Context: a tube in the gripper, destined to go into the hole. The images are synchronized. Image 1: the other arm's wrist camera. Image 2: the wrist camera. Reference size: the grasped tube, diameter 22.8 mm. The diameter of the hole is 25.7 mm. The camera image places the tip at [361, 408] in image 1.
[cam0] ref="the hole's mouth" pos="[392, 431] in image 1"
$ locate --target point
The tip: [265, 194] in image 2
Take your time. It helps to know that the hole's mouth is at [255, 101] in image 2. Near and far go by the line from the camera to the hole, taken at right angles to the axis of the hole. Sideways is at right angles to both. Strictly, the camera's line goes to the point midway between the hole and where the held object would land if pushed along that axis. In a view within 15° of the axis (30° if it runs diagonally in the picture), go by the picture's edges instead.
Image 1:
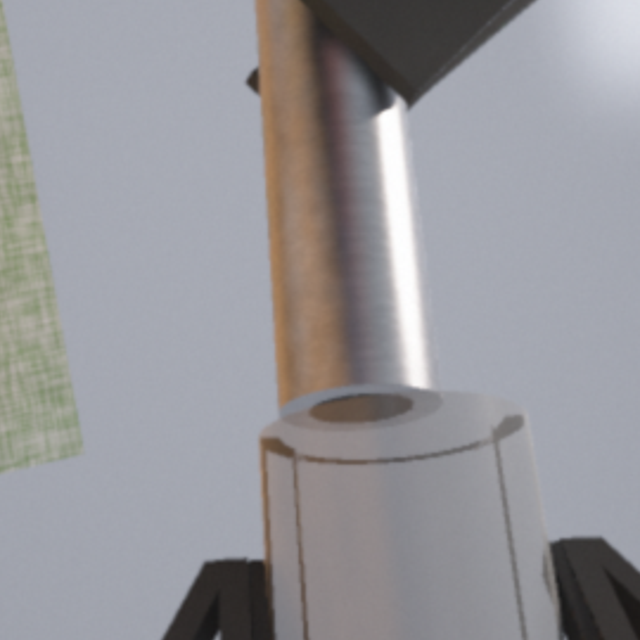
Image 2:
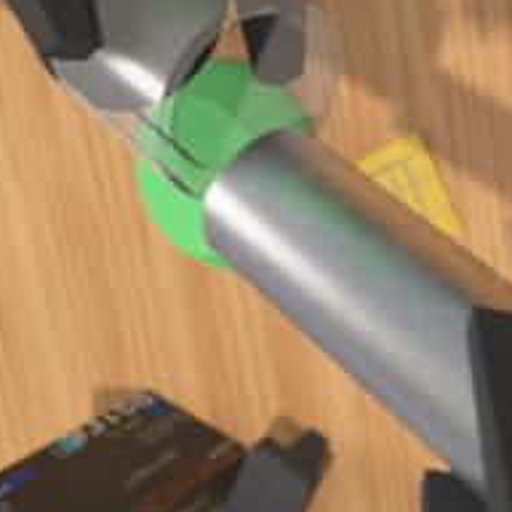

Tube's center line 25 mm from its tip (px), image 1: [345, 242]
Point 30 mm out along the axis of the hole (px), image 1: [370, 215]
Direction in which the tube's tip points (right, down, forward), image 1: [0.06, 0.87, -0.48]
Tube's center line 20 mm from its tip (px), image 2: [355, 269]
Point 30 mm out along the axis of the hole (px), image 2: [398, 208]
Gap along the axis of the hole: 6 mm
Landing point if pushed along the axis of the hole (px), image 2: [239, 173]
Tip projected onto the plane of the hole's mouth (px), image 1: [365, 455]
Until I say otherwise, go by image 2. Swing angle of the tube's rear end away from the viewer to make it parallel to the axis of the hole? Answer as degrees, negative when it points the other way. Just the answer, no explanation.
0
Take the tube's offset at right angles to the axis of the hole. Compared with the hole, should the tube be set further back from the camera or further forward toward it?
Further forward
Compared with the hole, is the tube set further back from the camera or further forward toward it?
Further back
